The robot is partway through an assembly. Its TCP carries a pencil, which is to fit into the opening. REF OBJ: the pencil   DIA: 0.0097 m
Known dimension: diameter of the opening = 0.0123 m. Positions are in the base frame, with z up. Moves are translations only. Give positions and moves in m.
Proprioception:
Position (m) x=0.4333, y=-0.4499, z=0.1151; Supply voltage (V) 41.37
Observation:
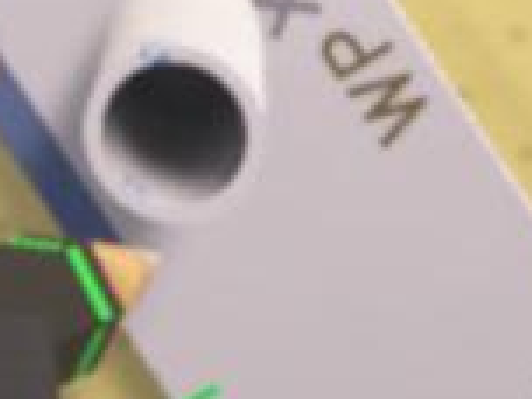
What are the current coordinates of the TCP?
x=0.4333, y=-0.4499, z=0.1151
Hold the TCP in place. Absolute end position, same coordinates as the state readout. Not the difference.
x=0.4333, y=-0.4499, z=0.1151
